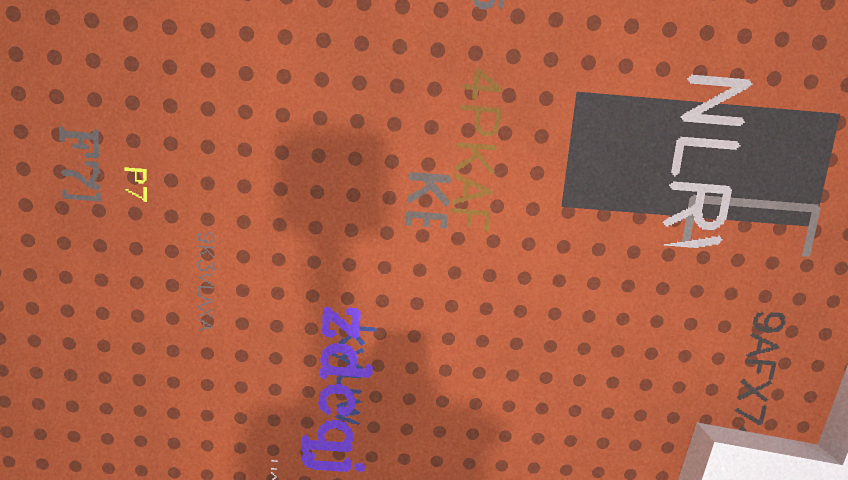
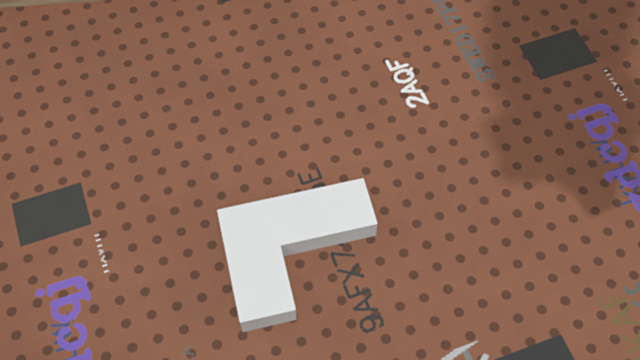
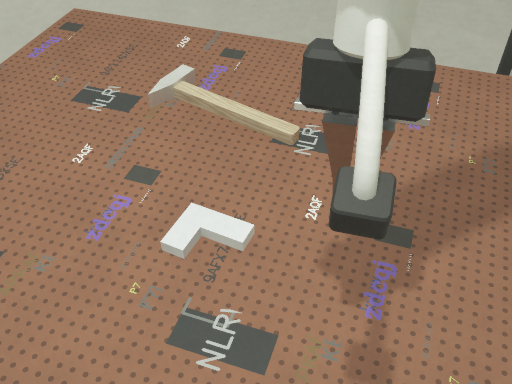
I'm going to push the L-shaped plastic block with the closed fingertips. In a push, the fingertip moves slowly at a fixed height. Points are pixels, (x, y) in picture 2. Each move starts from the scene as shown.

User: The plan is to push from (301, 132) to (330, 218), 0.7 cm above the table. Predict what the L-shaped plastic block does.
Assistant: It slides, and turns clockwise by about 20° (seen from above).

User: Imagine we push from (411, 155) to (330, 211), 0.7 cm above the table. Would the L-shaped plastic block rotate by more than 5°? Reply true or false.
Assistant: false

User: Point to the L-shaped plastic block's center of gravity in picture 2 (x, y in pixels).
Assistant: (286, 242)

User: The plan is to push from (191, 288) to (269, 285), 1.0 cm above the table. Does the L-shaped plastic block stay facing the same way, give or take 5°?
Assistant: No.

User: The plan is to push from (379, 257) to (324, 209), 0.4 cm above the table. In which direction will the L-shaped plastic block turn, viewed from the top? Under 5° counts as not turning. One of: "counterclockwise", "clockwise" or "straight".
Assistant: counterclockwise

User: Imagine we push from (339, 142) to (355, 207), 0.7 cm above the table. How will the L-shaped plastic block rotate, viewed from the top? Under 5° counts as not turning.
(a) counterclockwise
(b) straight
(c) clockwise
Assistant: c

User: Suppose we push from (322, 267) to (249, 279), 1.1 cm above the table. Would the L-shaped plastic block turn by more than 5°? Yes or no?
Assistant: Yes

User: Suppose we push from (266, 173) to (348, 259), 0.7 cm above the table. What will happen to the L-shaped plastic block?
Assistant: It slides, and turns clockwise by about 45° (seen from above).
